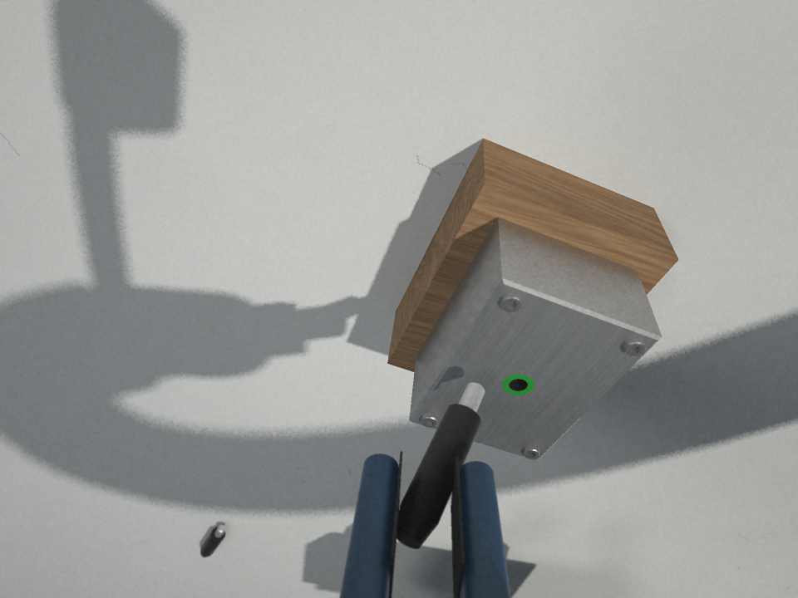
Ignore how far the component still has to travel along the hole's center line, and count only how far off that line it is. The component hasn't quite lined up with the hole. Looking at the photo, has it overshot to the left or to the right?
It has overshot to the left.

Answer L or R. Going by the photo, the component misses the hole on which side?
L

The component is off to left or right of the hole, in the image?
Left

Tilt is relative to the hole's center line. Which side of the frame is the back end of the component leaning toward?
Left

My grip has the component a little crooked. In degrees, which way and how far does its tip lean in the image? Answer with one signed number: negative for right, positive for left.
-20°

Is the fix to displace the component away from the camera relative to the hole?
Yes

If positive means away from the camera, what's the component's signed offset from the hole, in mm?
-9.8 mm

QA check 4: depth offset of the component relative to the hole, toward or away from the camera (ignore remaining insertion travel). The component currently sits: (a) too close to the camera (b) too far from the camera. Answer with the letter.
a
